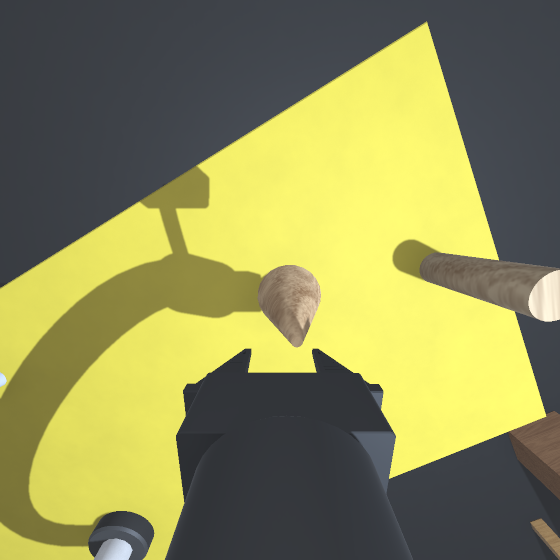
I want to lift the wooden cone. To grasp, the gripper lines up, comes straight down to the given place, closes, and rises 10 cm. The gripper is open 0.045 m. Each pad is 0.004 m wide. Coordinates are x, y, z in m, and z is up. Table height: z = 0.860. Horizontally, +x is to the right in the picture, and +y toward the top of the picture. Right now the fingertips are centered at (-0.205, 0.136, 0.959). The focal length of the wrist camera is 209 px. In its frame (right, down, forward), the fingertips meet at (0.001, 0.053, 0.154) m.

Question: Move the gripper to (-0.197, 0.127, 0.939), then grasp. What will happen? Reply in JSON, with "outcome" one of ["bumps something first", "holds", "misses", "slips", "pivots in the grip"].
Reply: {"outcome": "misses"}

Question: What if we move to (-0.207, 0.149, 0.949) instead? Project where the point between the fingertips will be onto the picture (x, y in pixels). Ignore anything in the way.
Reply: (279, 329)

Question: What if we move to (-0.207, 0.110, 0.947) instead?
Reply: (278, 370)

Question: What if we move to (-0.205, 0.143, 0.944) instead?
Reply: (281, 332)

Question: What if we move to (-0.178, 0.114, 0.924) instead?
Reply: (309, 350)

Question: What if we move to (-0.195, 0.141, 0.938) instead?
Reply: (292, 331)

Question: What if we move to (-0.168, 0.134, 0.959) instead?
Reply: (331, 353)

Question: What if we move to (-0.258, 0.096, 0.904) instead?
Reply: (229, 356)

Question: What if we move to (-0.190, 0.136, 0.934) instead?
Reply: (298, 334)
